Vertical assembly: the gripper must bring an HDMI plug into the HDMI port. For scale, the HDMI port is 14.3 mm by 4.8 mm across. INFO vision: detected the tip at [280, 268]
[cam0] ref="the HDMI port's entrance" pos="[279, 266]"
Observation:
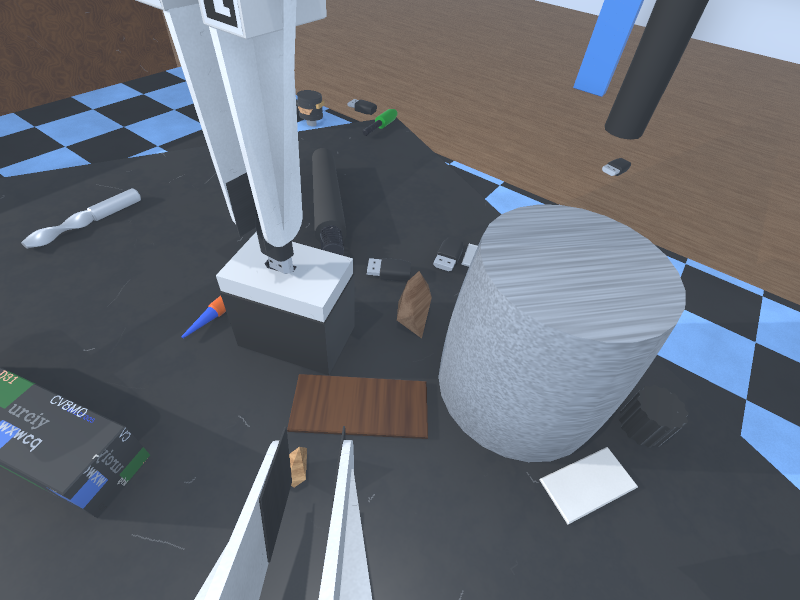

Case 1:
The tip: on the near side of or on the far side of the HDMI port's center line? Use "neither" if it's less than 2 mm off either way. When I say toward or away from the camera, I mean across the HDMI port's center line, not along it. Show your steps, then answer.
Tip at [280, 268], HDMI port at [279, 266]
Gap along the axis ≈ 3.0 mm
Pushed straight in, it lands at [281, 272]
Its miss has a component of 6.3 px to the near side
Scale that way ≈ 1.35 px/mm
Offset = 6.3 / 1.35 = 4.7 mm
Answer: near side
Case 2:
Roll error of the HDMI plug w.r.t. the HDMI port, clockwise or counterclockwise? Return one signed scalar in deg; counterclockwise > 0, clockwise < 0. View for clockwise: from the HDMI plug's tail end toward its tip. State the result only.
-16
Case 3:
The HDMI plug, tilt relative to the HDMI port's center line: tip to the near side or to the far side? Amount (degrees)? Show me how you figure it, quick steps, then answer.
If it were straight, the HDMI plug would be seen about 48° from end-on
It's seen about 54° from end-on
Its tail end leans 54 - 48 = 6° to the far side, so its tip points to the near side
Answer: near side, 6°
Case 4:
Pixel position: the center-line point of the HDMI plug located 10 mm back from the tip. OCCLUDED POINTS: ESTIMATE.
[277, 251]
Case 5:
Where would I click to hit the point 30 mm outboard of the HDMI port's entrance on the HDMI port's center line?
[271, 217]
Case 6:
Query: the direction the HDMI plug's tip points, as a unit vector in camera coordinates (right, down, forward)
[-0.03, 0.75, 0.66]
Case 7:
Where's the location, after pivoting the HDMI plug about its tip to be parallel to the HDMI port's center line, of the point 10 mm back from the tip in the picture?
[277, 252]
